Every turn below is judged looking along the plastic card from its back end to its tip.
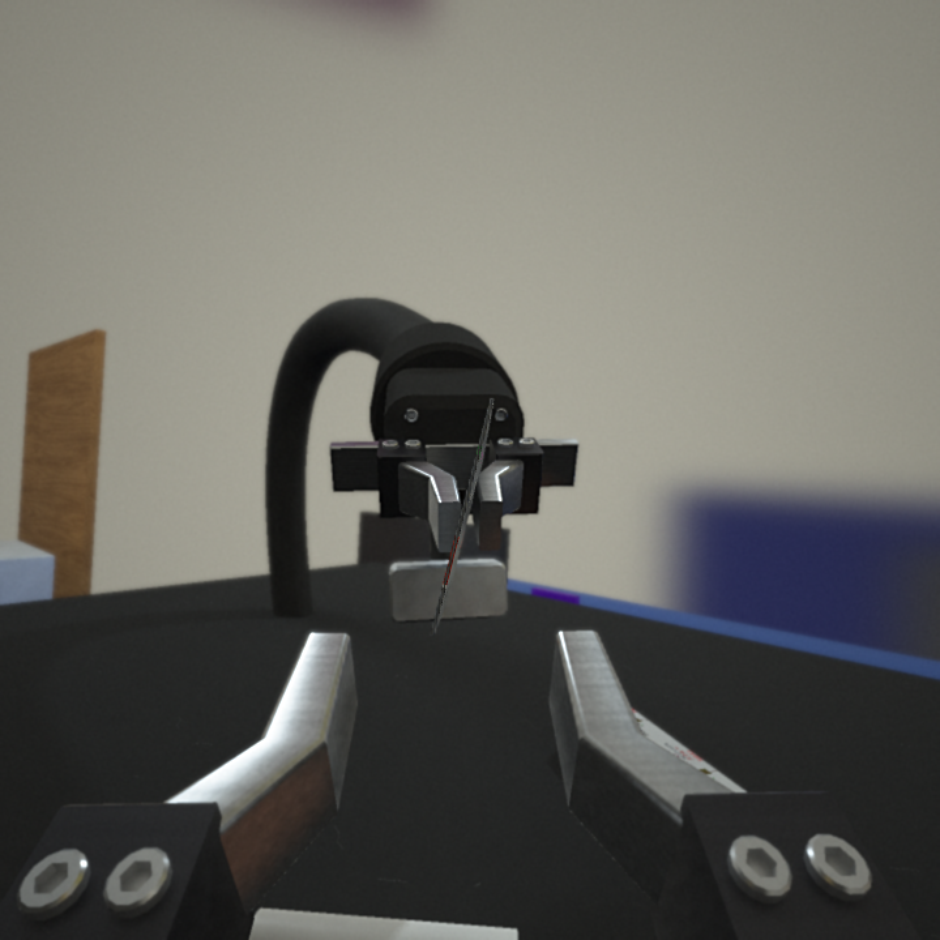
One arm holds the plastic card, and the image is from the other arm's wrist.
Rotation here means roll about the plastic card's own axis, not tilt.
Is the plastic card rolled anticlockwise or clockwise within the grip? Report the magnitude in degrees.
Anticlockwise, 16.3 degrees
